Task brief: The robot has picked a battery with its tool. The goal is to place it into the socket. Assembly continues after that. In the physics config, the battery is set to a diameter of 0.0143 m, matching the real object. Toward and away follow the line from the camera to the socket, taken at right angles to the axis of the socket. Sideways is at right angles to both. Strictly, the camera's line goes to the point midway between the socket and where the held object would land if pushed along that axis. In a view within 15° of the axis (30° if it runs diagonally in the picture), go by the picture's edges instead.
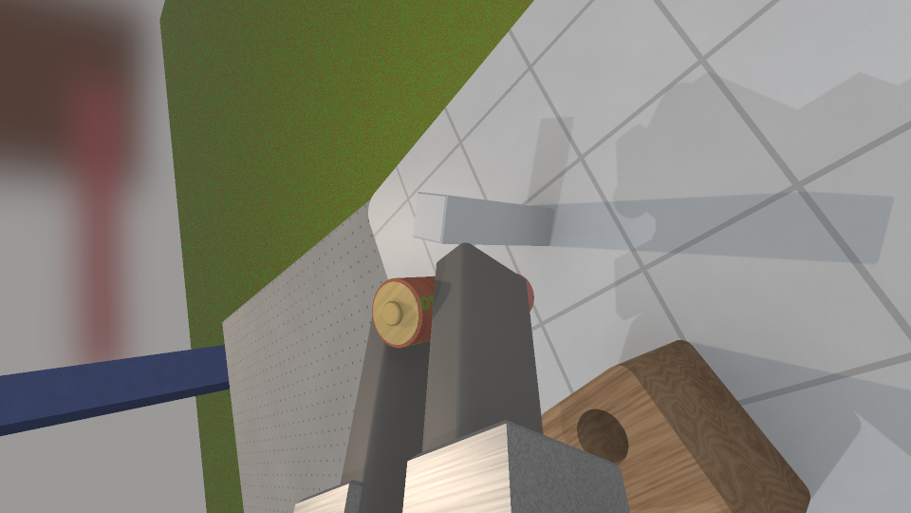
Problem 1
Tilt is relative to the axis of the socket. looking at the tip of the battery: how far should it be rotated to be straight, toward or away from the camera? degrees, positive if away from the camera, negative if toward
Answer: -9.1°

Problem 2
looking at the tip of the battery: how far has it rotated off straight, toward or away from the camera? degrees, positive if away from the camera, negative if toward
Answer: +9.1°

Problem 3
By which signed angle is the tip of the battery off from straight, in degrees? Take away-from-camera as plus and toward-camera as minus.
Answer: +9.1°

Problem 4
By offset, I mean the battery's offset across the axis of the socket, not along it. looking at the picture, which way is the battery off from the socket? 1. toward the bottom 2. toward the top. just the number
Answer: 2

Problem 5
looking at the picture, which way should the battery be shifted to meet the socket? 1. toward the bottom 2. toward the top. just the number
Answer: 1

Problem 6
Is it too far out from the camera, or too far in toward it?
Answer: Too far out from the camera, 4 mm.

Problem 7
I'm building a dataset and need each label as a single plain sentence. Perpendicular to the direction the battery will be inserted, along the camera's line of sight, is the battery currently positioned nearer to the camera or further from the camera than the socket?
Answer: It is positioned further from the camera.

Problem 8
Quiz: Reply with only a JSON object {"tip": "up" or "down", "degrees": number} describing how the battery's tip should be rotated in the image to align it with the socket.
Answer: {"tip": "down", "degrees": 3.3}

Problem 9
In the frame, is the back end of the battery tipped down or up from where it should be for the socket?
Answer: down

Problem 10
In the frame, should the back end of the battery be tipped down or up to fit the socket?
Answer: up
